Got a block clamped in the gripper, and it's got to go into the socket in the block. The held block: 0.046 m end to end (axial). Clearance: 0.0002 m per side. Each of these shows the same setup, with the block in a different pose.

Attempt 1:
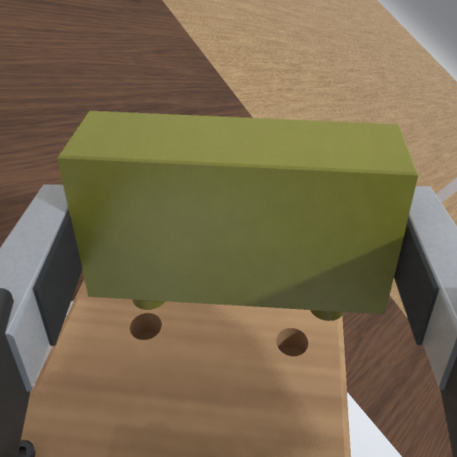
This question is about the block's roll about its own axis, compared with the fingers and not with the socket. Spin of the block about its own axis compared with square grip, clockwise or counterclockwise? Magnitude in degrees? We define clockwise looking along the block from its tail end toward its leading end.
4° clockwise

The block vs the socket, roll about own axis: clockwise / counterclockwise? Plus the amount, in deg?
2° counterclockwise

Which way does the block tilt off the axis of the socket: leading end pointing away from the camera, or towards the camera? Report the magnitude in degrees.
2° towards

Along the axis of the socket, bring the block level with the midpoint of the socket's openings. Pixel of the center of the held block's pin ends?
x=236, y=367

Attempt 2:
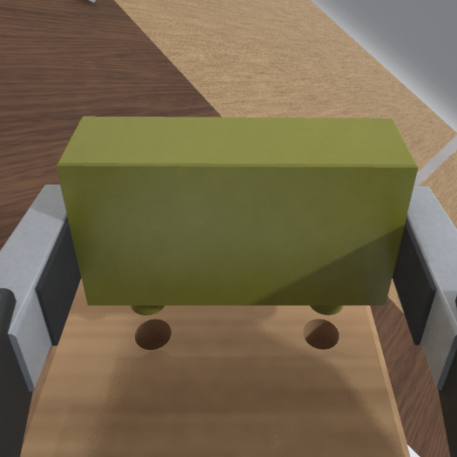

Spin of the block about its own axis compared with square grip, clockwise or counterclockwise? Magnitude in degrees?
0°

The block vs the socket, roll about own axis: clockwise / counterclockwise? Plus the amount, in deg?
0°

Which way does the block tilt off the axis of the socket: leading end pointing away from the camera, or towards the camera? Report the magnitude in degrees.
0°

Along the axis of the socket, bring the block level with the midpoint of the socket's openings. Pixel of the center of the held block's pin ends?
x=237, y=333

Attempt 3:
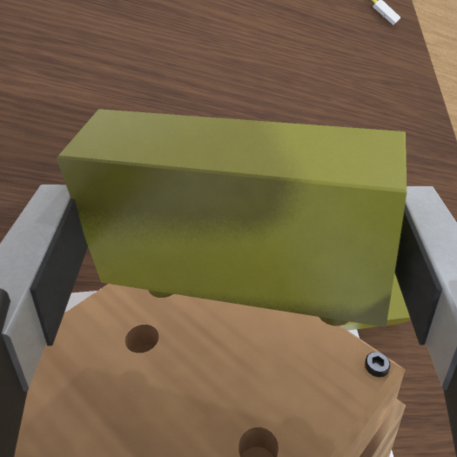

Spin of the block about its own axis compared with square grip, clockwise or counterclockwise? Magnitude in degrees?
14° clockwise

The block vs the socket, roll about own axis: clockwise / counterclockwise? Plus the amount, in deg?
29° counterclockwise

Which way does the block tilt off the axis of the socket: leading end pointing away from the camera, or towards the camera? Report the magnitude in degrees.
3° away

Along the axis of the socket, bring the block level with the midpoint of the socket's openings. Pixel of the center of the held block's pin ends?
x=245, y=355

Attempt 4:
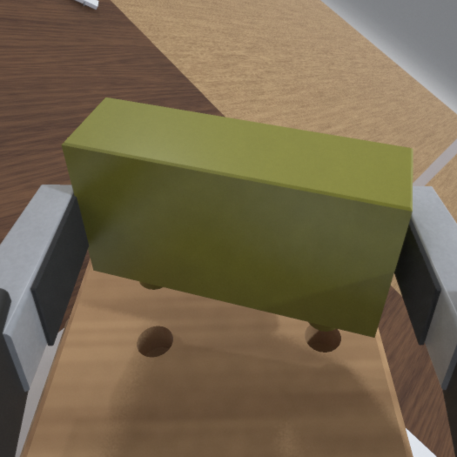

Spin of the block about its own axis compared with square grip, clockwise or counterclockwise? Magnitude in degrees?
16° clockwise

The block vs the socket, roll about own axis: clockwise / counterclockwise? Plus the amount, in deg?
16° clockwise

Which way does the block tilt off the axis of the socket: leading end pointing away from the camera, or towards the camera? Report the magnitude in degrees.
5° away

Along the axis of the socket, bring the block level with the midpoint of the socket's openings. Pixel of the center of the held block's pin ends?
x=238, y=329

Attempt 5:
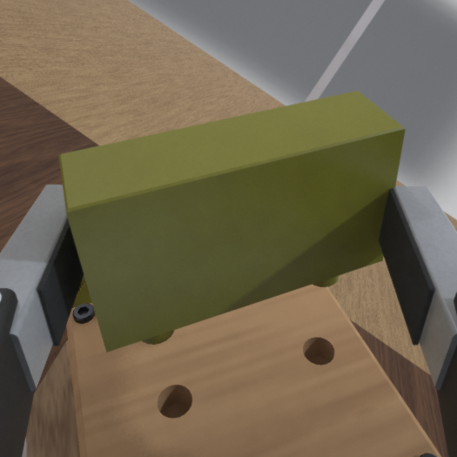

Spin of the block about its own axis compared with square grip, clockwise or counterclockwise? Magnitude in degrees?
20° counterclockwise

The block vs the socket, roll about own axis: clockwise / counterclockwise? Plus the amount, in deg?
0°

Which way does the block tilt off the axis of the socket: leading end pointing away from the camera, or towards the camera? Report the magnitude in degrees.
1° away

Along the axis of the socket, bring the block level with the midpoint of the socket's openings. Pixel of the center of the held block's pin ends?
x=242, y=377

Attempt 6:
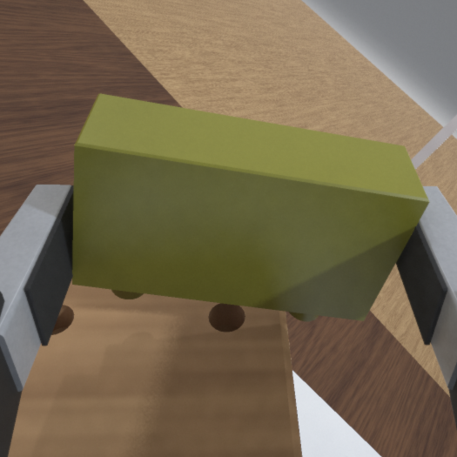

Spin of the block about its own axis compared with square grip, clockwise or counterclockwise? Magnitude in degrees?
0°

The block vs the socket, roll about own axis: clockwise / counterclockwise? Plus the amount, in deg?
1° clockwise

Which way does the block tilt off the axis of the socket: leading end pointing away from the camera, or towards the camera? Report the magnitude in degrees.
5° away

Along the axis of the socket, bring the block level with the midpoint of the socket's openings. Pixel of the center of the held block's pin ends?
x=218, y=316
